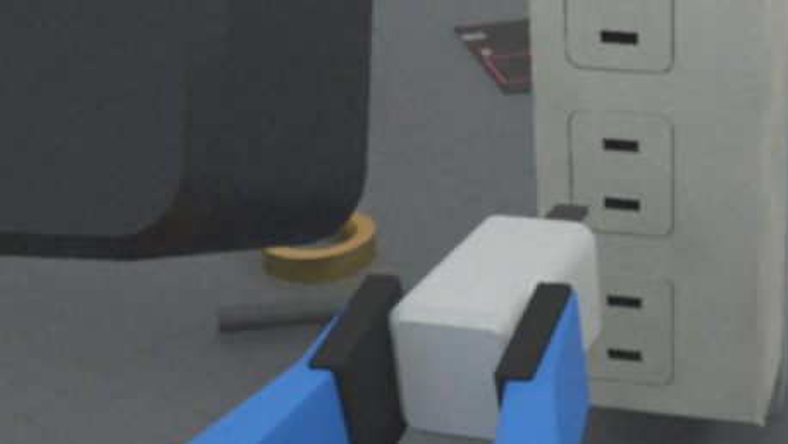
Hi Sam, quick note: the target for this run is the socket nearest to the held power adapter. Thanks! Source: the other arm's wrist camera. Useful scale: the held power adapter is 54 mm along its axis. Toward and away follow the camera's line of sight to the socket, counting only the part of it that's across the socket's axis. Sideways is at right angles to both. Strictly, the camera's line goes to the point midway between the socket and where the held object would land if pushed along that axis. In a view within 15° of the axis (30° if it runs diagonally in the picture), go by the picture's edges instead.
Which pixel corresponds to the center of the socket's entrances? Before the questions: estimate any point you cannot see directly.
[621, 175]
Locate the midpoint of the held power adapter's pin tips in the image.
[575, 238]
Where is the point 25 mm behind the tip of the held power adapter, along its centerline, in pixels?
[524, 297]
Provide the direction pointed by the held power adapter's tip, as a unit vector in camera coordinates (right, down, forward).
[0.27, -0.35, 0.90]
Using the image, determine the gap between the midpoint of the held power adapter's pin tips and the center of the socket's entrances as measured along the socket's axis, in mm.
17.3 mm
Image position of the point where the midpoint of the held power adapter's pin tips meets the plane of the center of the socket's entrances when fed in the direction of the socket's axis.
[598, 200]
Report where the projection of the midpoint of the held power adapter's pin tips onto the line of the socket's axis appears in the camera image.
[599, 212]
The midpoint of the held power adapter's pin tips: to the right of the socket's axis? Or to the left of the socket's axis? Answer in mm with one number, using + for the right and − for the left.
-1.2
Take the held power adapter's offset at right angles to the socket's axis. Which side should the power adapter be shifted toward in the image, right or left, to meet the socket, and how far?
Right, 1.2 mm
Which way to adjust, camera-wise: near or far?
Near.
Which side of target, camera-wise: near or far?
Far.
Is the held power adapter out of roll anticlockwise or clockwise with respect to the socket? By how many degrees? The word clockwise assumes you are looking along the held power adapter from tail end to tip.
anticlockwise, 3°
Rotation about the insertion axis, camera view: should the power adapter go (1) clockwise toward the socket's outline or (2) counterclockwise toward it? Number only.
1
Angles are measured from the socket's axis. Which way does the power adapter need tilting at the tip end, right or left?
Left
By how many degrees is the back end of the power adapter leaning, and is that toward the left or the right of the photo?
5°, toward the left.
